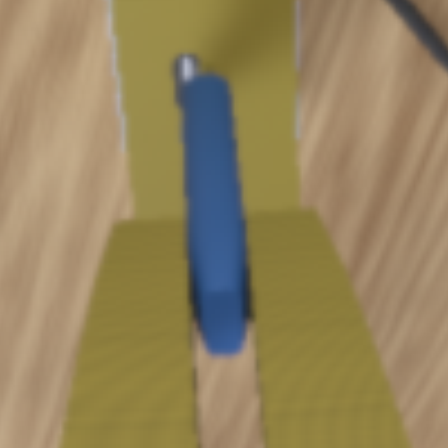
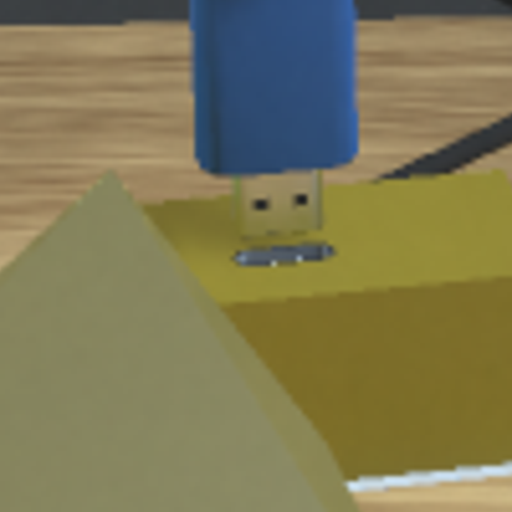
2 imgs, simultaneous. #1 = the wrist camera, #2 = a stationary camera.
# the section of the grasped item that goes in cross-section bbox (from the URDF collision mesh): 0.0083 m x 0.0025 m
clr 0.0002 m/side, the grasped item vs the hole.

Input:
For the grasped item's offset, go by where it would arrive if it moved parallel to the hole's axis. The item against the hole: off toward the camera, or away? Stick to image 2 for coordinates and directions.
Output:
away
